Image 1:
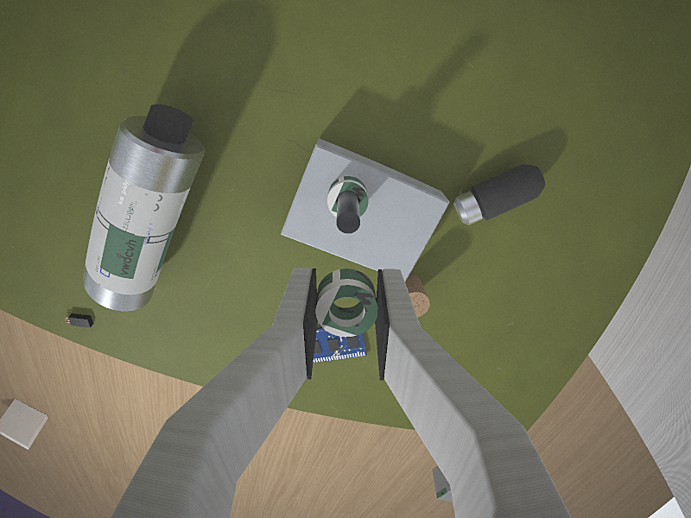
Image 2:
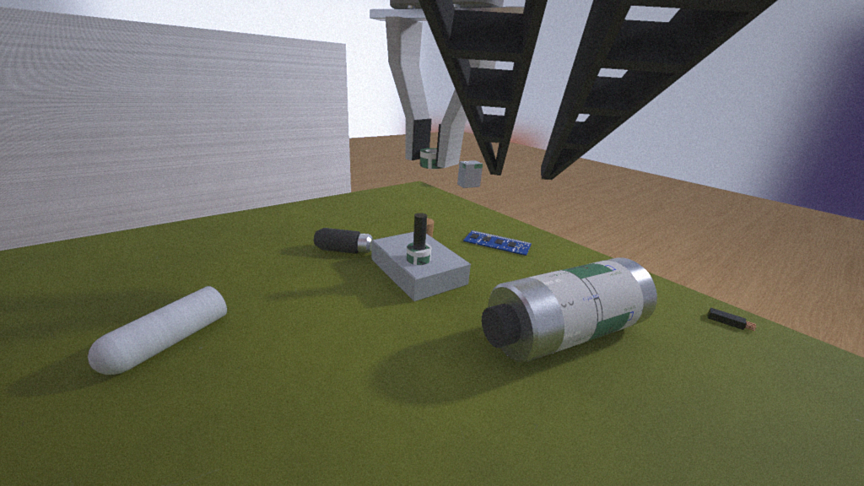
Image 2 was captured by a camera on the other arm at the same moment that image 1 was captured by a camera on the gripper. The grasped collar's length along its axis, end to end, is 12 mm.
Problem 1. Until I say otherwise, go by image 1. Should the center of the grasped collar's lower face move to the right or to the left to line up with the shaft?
Right

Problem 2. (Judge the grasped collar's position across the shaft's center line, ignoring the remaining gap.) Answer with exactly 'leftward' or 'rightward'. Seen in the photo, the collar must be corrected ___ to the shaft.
rightward

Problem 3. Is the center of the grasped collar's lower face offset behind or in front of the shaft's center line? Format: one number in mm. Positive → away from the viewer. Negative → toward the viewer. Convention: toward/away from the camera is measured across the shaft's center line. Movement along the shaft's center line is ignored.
+11.9

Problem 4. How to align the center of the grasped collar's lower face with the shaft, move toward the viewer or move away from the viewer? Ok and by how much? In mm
11.9 mm toward
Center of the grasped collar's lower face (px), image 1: (346, 293)
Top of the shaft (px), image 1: (348, 222)
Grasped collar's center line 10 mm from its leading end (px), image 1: (346, 309)
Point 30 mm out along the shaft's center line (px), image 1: (348, 253)
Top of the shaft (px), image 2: (420, 215)
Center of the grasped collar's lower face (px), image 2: (433, 165)
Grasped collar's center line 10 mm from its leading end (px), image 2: (433, 152)
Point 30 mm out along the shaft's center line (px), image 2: (422, 178)
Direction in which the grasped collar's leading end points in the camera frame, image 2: [-0.03, 0.90, 0.44]
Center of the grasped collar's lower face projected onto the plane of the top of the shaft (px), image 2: (430, 211)
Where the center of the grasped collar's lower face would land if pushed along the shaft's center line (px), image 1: (345, 247)
